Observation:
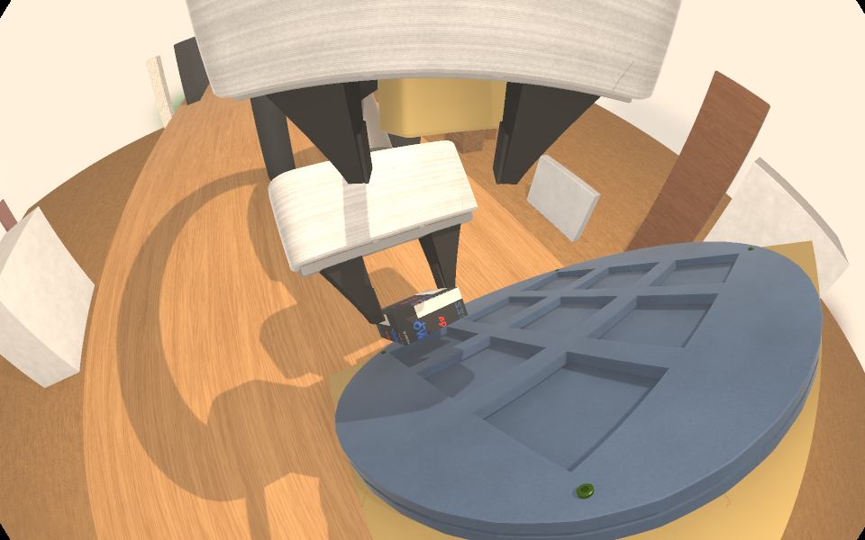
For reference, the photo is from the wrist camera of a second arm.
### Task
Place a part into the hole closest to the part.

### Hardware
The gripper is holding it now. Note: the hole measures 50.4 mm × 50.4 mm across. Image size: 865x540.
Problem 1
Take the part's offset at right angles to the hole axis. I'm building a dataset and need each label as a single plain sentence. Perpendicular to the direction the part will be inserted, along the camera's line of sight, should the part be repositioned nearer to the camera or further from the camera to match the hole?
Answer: It should be repositioned nearer to the camera.
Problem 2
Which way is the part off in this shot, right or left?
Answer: It's off to the left.
